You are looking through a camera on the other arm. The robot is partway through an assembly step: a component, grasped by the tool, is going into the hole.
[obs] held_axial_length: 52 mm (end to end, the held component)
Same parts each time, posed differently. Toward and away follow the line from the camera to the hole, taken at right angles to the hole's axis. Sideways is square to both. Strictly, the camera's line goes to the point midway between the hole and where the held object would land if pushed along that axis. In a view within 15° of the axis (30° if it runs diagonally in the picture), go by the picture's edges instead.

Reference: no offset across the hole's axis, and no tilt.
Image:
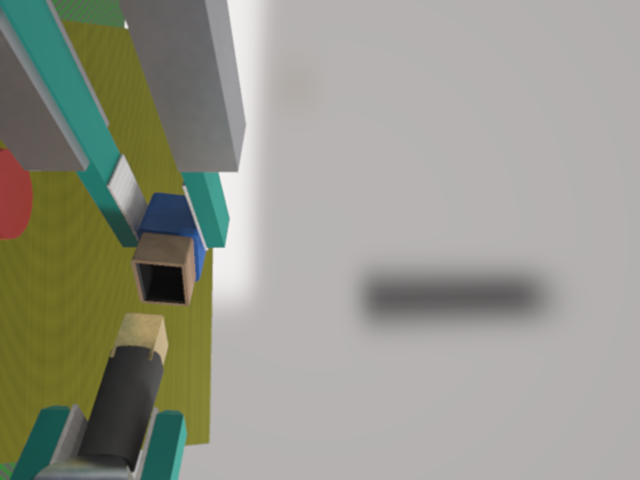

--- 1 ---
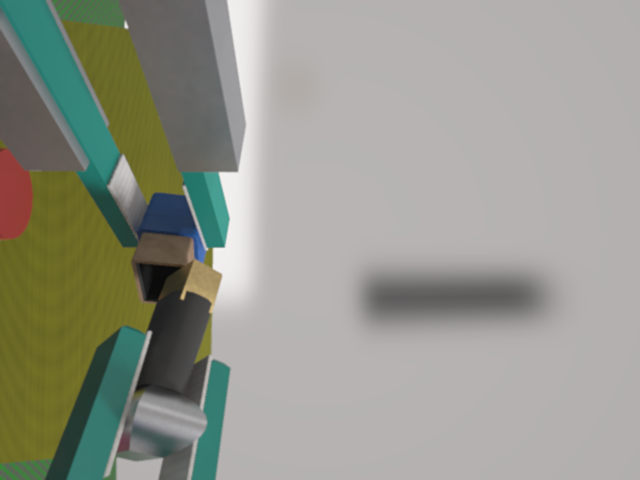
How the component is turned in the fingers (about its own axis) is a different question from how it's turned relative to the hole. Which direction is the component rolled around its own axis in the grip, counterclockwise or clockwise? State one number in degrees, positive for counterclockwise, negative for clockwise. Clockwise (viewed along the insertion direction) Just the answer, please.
0
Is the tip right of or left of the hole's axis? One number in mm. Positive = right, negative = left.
9.2
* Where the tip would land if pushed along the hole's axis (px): [195, 271]
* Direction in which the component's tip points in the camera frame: [0.09, -0.78, 0.62]
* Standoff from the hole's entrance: 1.5 mm

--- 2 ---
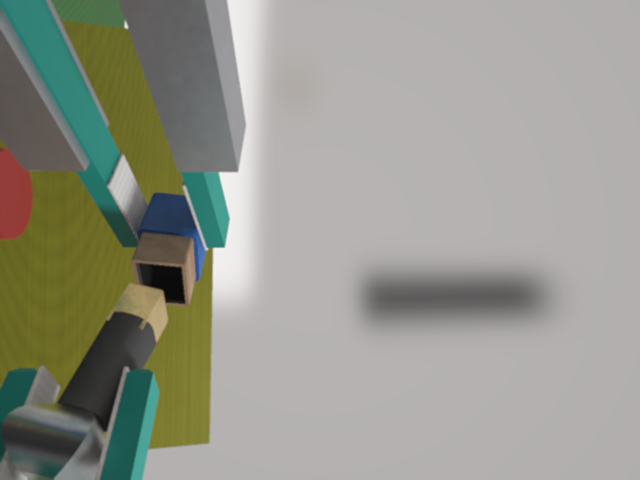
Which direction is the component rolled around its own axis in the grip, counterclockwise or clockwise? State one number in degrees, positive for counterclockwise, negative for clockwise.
0
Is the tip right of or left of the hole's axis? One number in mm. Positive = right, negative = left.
-1.8
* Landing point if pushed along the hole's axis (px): [156, 284]
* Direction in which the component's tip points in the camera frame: [0.17, -0.69, 0.70]
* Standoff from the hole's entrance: 7.0 mm

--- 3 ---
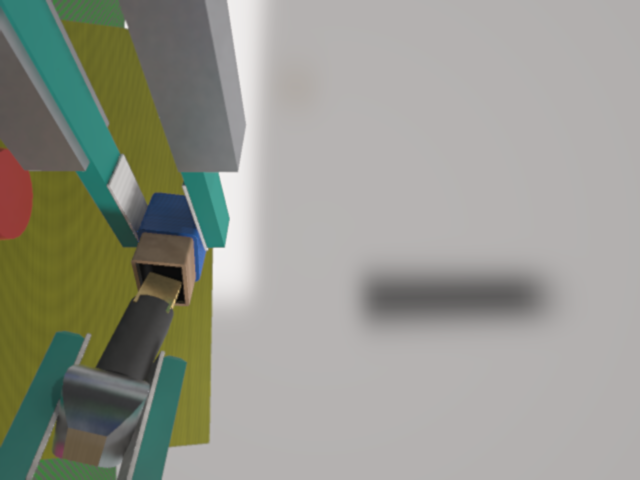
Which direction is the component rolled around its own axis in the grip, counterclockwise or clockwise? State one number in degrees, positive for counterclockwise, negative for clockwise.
6
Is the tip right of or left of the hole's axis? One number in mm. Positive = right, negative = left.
0.5
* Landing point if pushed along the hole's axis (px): [162, 289]
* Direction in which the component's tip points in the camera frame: [0.00, -0.55, 0.83]
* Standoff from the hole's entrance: 2.2 mm
